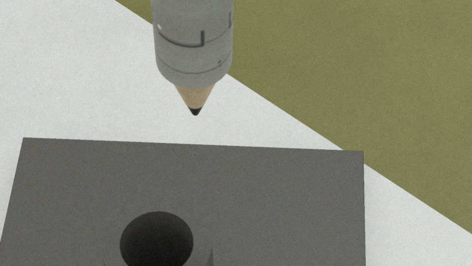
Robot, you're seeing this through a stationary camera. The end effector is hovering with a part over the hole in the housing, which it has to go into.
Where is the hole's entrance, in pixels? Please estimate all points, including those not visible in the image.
(156, 243)

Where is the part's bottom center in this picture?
(195, 112)

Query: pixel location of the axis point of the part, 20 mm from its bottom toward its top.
(193, 49)

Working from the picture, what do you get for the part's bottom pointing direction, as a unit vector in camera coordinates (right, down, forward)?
[-0.02, 0.51, 0.86]

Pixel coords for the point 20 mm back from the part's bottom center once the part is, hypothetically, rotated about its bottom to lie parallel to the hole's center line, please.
(190, 42)

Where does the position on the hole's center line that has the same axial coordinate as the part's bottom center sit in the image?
(140, 136)

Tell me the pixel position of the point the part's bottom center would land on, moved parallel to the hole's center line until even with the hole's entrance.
(203, 221)

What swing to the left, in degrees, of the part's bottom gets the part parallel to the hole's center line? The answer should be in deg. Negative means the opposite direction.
-1.2

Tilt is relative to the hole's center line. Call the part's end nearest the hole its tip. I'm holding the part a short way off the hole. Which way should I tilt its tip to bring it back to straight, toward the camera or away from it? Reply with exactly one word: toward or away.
toward

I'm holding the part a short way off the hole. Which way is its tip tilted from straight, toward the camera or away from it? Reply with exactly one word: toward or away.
away

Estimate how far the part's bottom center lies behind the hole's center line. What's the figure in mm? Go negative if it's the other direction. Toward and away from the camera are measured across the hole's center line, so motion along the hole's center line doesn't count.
4

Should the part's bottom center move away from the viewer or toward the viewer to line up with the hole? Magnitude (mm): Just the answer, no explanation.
4 mm toward
